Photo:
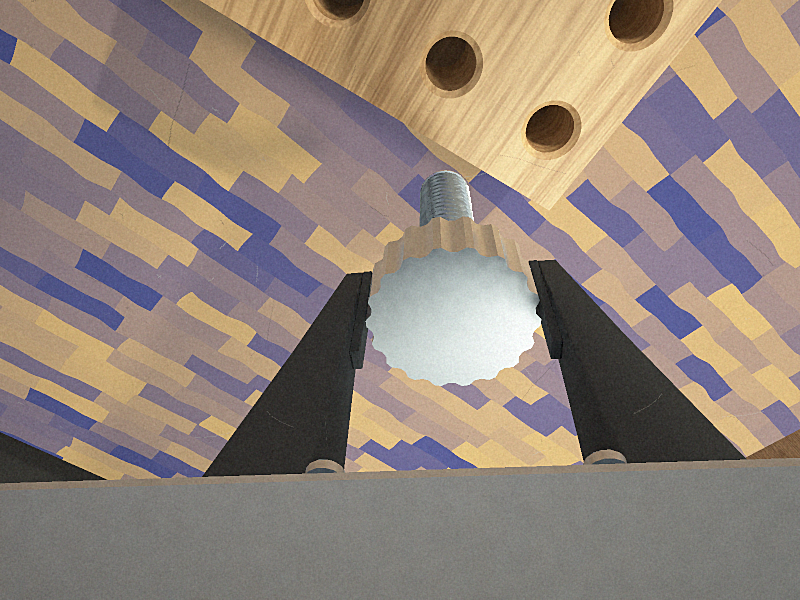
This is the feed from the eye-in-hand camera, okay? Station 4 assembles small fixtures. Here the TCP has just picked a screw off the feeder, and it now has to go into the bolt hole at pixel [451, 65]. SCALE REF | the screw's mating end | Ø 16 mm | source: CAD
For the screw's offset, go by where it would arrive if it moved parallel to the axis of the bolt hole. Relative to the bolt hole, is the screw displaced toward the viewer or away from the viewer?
Away from the viewer

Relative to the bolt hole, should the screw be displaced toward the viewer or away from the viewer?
Toward the viewer

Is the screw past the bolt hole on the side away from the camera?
Yes

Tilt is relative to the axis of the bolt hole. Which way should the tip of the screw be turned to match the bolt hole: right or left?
Left

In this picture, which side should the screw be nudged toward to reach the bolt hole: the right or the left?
It should be nudged toward the right.

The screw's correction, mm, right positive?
10.3 mm

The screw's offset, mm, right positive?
-10.3 mm
